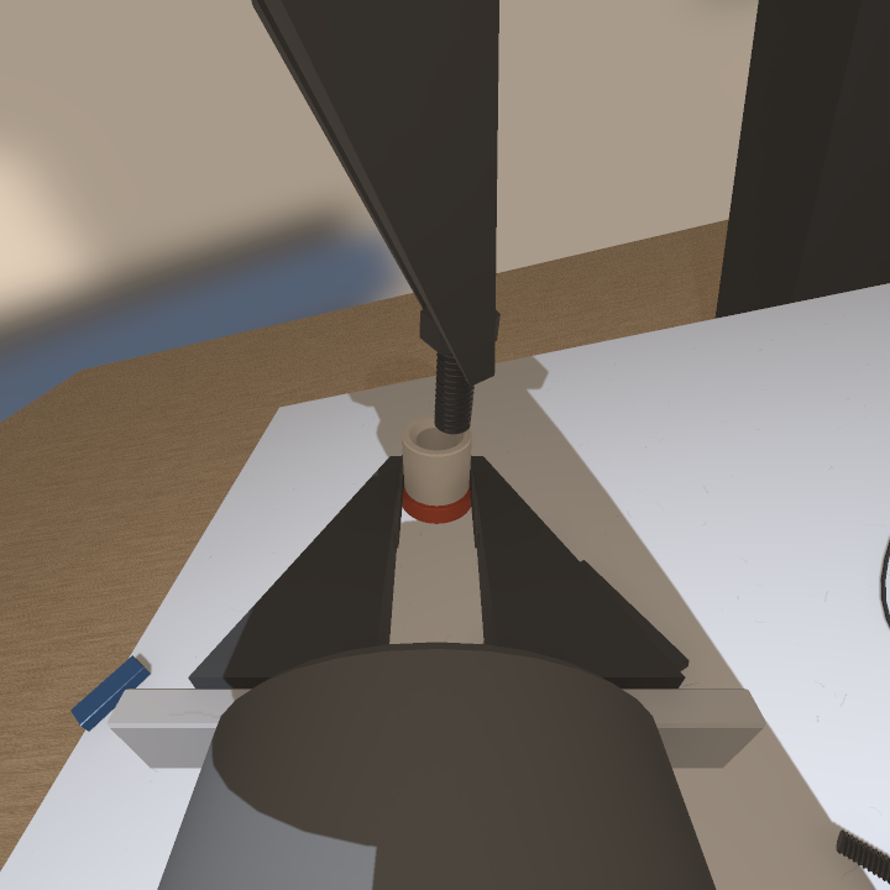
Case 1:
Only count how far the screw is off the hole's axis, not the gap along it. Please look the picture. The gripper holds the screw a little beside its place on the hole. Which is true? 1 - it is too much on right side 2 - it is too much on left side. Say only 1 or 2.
1
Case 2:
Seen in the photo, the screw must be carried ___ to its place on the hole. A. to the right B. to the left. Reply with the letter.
B
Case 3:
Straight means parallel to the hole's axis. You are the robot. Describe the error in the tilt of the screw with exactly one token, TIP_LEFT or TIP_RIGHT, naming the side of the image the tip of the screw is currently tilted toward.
TIP_LEFT
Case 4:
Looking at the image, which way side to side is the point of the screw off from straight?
Left
